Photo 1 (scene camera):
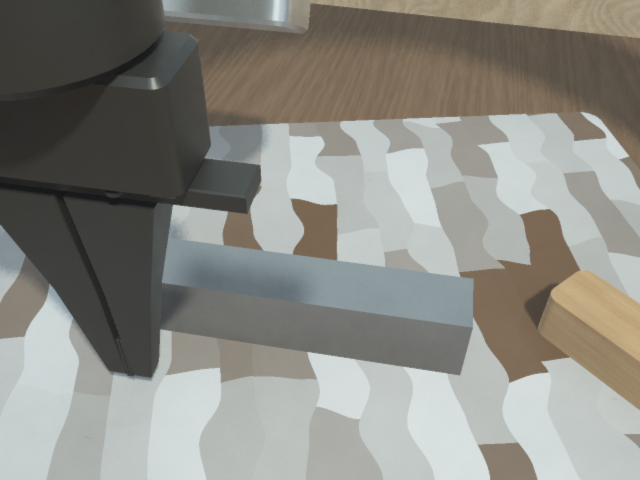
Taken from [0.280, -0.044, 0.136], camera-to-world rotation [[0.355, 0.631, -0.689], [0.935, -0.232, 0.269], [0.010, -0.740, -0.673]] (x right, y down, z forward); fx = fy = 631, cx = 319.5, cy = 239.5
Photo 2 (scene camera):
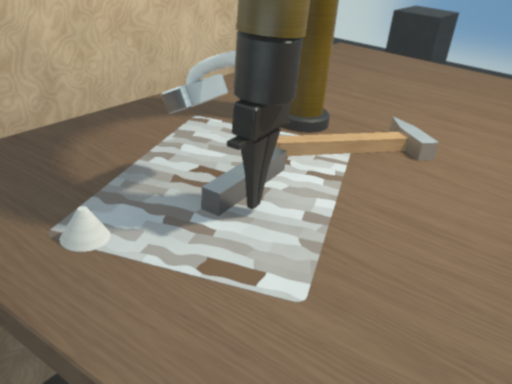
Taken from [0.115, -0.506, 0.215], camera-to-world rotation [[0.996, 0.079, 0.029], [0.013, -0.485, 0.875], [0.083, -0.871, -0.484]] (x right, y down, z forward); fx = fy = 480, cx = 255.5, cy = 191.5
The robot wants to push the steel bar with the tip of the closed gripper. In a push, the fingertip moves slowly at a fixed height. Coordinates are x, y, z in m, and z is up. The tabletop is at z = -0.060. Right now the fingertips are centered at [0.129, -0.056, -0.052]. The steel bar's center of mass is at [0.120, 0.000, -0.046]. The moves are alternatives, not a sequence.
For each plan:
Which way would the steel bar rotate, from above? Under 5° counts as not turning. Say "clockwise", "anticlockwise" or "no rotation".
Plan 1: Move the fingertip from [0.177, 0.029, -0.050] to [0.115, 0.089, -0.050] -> anticlockwise
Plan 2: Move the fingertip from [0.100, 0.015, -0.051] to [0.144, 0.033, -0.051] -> clockwise
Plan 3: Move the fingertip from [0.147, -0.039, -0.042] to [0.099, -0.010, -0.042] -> clockwise
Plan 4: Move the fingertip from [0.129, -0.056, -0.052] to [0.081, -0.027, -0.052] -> clockwise
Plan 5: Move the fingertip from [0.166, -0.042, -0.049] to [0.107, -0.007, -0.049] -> clockwise
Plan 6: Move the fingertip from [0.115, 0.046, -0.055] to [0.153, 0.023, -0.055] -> clockwise
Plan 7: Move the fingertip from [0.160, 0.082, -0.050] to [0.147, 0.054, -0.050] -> no rotation
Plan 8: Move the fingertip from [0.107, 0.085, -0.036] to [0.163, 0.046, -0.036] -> clockwise
